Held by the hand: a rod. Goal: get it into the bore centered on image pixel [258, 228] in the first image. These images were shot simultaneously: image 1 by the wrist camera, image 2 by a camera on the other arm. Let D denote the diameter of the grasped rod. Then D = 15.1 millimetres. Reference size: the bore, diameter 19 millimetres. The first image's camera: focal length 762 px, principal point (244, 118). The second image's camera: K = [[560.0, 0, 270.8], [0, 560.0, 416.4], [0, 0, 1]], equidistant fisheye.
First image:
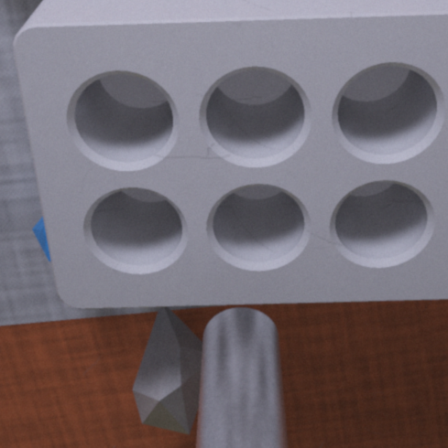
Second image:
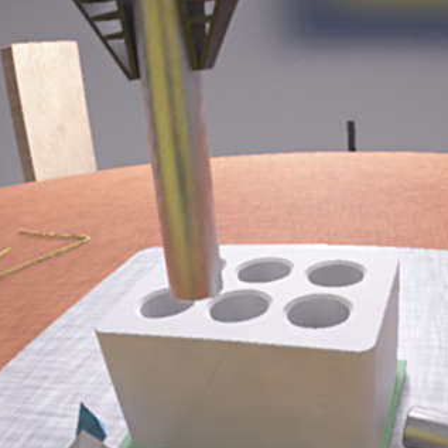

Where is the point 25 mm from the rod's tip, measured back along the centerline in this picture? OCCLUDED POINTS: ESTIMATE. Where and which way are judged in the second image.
(185, 205)
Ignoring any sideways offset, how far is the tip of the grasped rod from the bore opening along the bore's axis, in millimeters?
13.3 mm
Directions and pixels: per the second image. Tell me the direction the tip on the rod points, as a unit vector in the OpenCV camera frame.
[0.06, 0.81, 0.58]
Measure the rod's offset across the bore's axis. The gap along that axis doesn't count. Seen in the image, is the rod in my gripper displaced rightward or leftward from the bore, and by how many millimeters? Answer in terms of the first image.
Leftward, 3.8 mm
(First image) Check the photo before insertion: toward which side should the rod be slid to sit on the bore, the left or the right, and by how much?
The right, 3.8 mm
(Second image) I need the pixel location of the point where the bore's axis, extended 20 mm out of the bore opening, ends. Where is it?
(229, 246)
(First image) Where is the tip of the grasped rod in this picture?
(240, 337)
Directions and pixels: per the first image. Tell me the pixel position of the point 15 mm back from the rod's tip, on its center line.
(241, 388)
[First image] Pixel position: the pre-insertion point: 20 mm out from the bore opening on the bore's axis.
(260, 291)
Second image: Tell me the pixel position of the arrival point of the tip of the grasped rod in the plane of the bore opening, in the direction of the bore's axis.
(205, 332)
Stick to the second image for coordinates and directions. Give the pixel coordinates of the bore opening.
(238, 304)
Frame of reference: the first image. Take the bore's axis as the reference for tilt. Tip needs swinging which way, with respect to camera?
Toward the camera.
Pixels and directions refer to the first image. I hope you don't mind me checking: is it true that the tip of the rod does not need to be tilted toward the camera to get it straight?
No
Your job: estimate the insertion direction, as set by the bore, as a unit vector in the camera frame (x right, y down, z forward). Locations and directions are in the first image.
[0.00, -0.44, 0.90]
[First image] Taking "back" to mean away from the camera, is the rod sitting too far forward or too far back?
too far back
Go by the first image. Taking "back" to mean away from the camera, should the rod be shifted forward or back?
forward
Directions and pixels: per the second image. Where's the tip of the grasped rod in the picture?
(197, 292)
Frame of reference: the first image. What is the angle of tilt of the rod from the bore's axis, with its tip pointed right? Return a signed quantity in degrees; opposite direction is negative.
-1
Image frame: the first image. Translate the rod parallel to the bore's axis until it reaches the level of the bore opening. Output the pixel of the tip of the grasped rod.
(241, 293)
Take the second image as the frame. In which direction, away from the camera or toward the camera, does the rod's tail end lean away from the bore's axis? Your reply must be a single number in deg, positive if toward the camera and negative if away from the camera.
-5
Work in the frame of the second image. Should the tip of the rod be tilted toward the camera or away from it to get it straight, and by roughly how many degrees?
Away from the camera, 5°
